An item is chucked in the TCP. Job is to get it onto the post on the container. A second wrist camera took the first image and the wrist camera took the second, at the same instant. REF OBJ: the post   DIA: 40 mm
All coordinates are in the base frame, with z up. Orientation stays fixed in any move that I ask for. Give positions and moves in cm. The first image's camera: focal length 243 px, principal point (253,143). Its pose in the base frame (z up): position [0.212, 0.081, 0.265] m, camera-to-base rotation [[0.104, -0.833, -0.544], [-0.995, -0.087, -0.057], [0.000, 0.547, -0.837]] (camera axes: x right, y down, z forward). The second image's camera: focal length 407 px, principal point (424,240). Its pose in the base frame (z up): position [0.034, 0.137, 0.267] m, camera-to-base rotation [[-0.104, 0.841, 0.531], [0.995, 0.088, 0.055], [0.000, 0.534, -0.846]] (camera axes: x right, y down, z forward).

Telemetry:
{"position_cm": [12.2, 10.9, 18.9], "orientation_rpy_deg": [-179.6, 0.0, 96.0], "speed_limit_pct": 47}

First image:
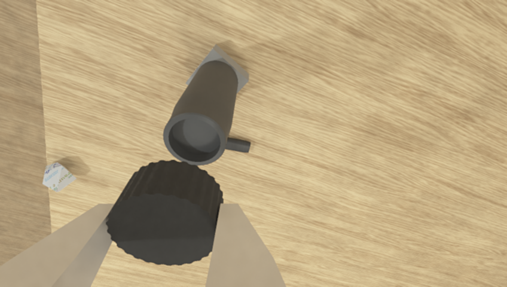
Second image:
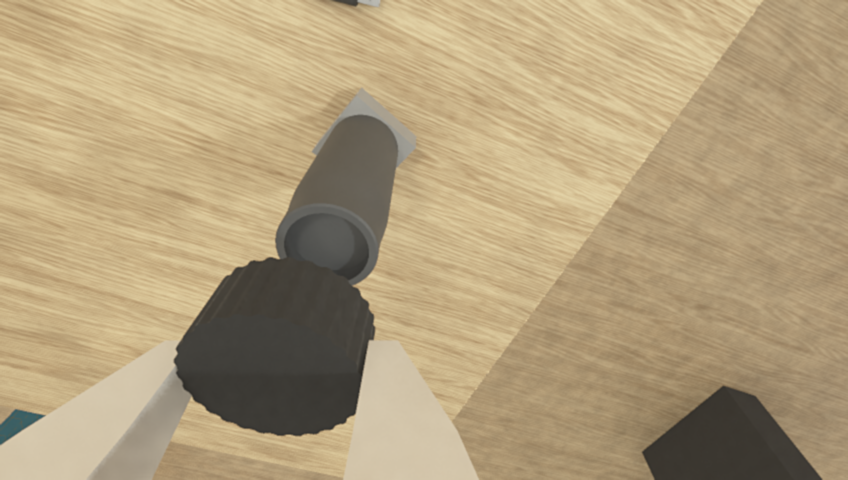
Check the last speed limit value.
47%
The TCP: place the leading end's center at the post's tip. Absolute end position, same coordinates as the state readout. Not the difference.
[12.7, 10.9, 14.5]
